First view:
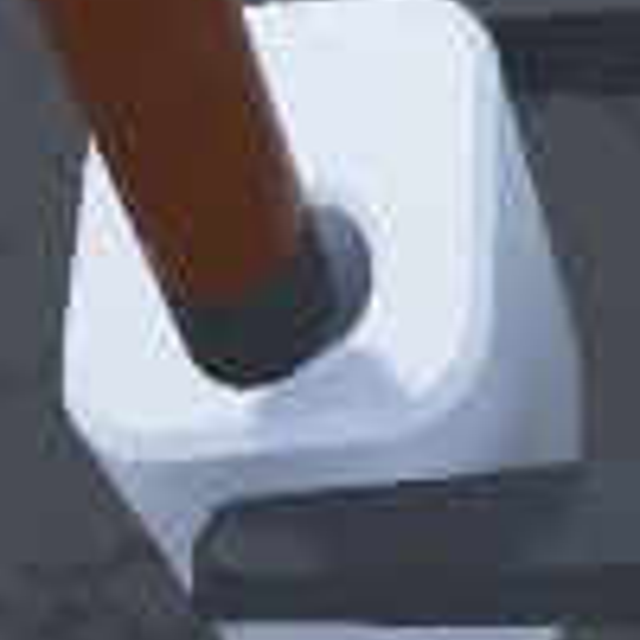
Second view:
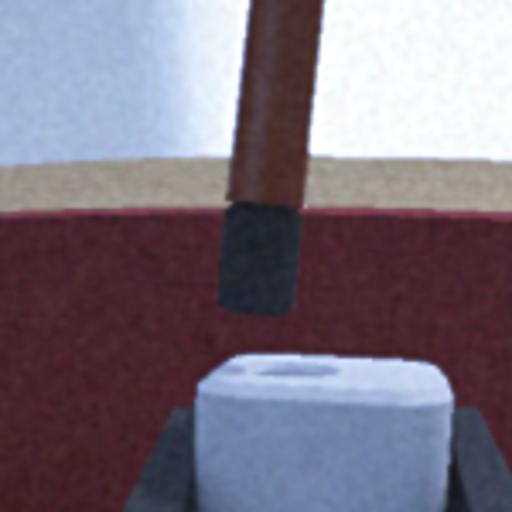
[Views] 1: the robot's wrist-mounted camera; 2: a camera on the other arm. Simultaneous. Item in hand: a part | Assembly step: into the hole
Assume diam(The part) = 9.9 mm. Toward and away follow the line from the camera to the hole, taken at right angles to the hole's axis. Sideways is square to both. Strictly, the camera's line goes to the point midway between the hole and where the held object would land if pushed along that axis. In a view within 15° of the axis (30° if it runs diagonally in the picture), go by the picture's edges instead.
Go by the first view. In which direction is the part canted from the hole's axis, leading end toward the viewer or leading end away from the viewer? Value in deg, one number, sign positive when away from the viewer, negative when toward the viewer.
-3

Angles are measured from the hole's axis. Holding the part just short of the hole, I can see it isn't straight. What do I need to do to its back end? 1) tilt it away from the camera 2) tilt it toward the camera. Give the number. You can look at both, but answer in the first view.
2

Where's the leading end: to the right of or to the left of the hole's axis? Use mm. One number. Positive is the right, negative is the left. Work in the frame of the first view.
-3

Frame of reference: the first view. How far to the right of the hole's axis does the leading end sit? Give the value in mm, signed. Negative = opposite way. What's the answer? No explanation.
-3

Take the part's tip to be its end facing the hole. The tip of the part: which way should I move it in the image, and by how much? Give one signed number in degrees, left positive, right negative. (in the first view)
-2°

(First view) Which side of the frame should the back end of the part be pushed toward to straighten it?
Left

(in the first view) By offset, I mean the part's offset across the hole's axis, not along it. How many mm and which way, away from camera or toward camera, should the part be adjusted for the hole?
4 mm away from the camera.
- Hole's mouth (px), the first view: (291, 278)
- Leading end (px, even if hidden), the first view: (262, 315)
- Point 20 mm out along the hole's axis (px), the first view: (235, 159)
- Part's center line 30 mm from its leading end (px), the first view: (173, 89)
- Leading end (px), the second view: (254, 311)
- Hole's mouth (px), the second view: (290, 369)
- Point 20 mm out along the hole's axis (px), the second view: (295, 209)
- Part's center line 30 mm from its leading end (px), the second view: (278, 75)
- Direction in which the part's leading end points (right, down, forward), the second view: [-0.10, 0.97, 0.21]
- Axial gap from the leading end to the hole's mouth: 7 mm
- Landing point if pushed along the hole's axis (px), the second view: (252, 367)
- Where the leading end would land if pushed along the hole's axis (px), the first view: (281, 353)
